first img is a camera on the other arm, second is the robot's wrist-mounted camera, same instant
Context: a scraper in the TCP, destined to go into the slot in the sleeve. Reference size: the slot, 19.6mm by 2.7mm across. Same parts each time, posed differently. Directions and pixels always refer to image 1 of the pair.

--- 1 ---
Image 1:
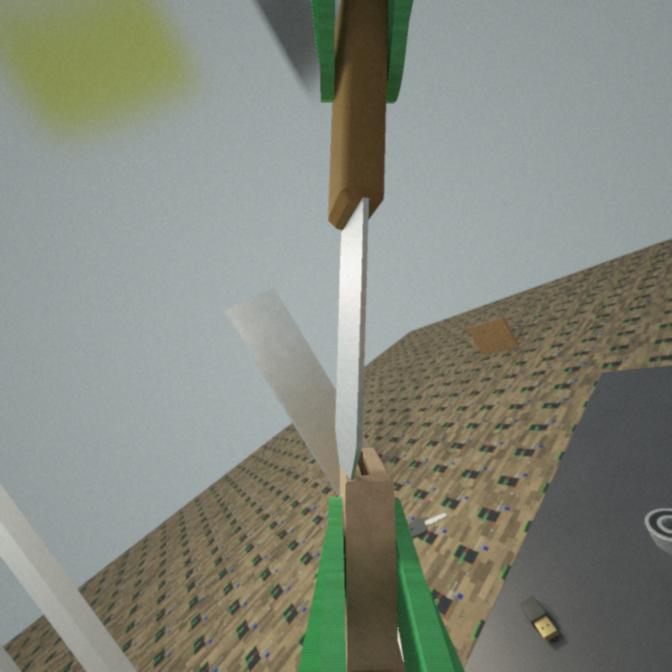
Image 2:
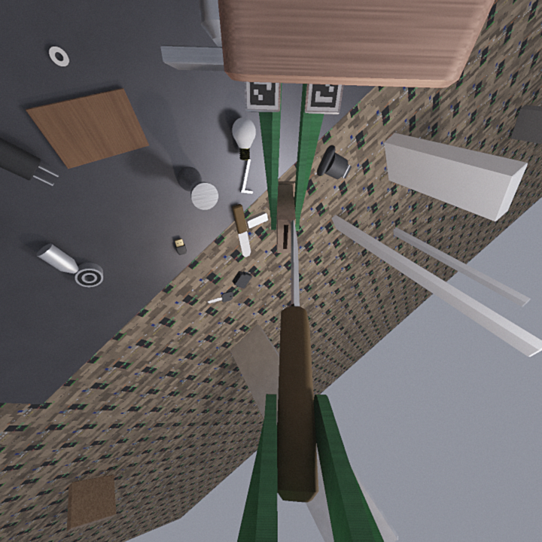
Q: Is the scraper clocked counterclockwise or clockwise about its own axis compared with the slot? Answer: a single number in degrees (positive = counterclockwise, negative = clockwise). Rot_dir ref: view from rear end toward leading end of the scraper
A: 12

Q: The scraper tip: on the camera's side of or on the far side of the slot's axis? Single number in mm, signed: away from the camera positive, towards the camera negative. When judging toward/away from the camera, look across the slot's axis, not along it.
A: -9.7

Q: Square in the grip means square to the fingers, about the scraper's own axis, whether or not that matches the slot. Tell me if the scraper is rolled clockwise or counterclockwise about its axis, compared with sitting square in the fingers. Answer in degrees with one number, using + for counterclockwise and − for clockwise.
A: 12

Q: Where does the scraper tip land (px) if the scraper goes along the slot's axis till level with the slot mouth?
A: (346, 474)

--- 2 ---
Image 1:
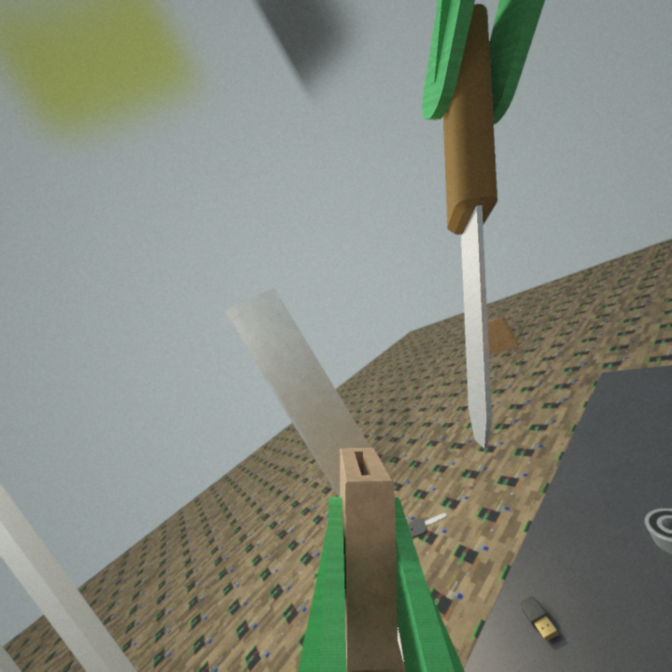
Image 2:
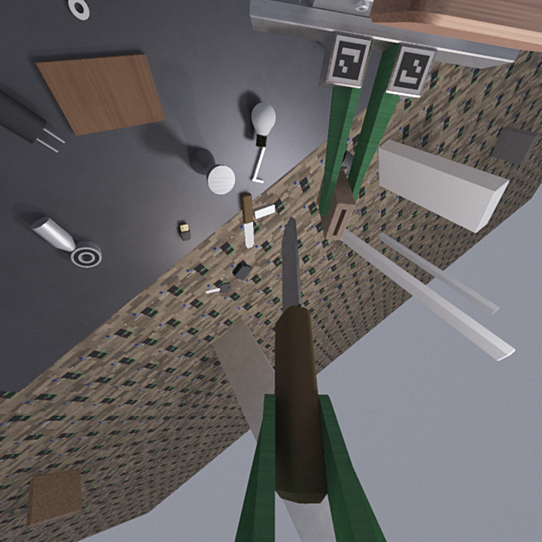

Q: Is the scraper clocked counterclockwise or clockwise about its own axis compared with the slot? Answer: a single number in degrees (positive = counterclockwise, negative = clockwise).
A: -13

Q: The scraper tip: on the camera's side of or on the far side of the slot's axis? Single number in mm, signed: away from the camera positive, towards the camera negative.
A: 8.5

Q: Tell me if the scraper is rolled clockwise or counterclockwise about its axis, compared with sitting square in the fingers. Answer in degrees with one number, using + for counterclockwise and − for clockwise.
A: -19

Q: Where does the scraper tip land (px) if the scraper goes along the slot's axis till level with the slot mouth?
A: (481, 460)

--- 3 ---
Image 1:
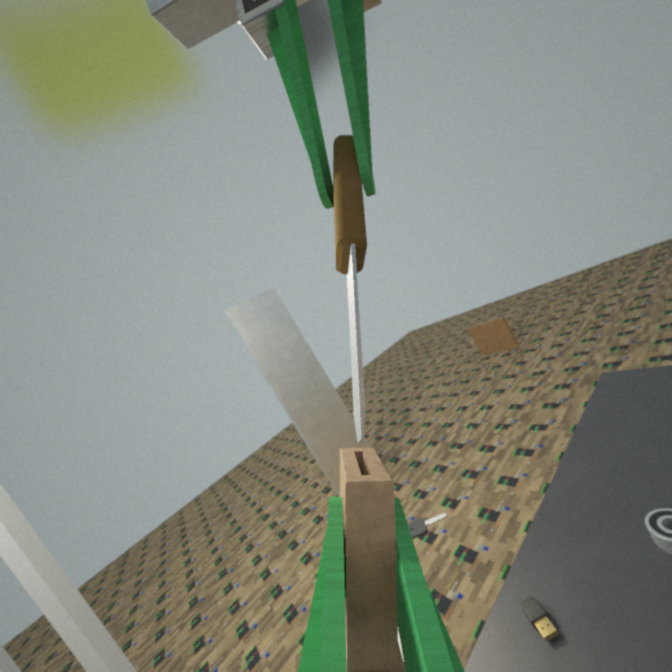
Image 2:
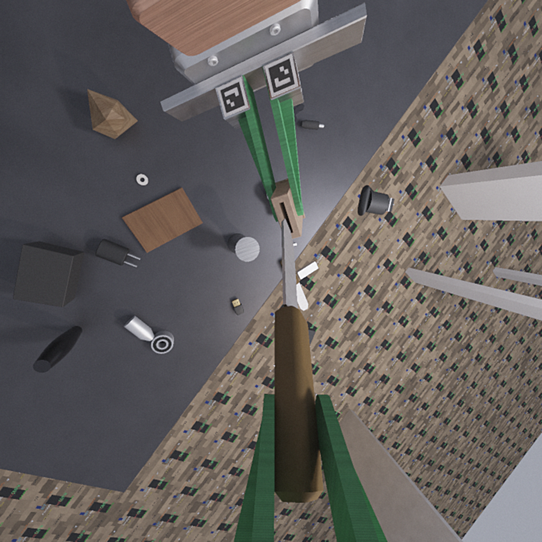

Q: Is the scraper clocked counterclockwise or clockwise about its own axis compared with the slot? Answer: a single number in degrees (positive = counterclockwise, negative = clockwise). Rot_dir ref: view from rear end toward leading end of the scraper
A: 0

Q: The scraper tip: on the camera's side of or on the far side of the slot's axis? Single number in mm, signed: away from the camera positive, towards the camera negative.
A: 2.5

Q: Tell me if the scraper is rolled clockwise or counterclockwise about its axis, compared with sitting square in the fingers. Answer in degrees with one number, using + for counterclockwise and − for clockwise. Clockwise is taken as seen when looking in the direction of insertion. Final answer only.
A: 21

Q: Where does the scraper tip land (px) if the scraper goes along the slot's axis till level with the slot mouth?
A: (360, 458)
